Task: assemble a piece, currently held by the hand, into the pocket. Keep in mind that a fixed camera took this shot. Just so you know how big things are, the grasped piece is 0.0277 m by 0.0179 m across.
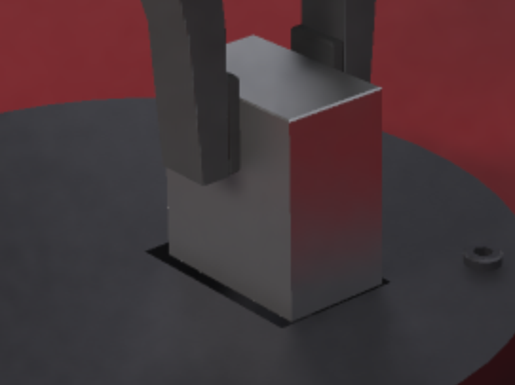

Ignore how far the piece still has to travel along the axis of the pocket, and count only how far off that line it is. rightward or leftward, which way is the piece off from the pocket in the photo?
rightward

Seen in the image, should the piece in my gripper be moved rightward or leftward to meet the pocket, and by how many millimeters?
Leftward, 1 mm

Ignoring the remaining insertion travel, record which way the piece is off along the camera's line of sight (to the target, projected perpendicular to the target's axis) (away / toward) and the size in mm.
Toward, 1 mm

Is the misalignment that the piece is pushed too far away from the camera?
No
